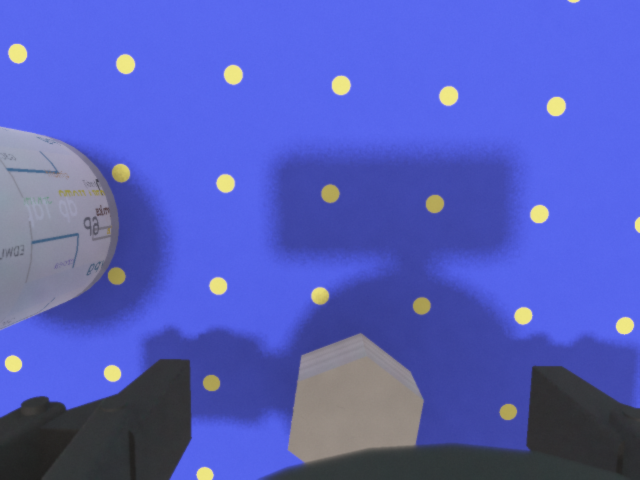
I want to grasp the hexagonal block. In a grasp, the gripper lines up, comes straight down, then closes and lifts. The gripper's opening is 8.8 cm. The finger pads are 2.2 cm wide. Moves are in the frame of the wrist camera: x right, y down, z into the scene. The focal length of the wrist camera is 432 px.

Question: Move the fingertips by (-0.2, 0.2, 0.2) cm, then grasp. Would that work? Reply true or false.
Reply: false

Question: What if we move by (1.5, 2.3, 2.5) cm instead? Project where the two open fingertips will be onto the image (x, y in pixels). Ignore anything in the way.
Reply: (262, 443) and (539, 449)

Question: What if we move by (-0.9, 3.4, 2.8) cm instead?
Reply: (187, 473) and (458, 479)

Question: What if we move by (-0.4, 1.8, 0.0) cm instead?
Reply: (175, 470) and (514, 477)
